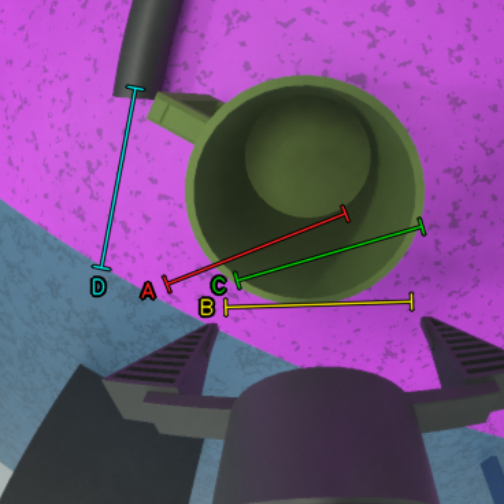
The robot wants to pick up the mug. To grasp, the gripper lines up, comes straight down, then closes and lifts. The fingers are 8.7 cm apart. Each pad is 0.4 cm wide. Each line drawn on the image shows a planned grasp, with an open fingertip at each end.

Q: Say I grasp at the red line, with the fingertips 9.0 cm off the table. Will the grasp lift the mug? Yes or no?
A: Yes
